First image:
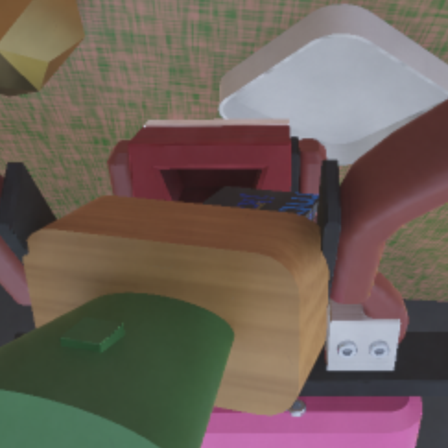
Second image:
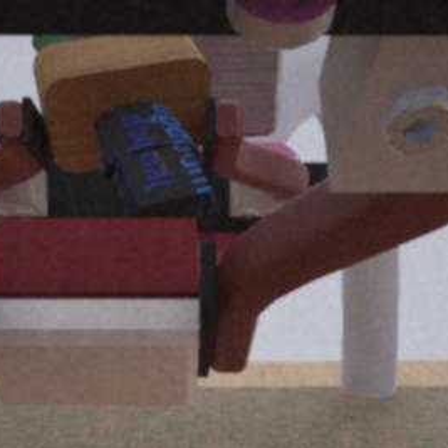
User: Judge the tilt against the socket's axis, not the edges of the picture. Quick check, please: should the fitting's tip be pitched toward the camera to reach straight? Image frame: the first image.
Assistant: No
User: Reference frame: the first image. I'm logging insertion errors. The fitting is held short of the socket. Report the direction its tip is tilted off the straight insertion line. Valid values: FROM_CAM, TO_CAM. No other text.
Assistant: TO_CAM
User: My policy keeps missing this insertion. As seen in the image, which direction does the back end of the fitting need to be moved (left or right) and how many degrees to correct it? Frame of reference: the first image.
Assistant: Right, 16.9 degrees
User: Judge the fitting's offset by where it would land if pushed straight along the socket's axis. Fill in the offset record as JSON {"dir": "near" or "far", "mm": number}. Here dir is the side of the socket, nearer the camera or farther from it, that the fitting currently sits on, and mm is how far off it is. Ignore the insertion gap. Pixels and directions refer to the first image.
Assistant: {"dir": "near", "mm": 3.1}
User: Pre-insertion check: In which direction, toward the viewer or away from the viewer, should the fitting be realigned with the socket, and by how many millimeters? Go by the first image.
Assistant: Away from the viewer, 3.1 mm
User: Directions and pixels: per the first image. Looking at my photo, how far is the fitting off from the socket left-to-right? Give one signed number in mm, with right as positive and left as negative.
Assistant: +11.5 mm
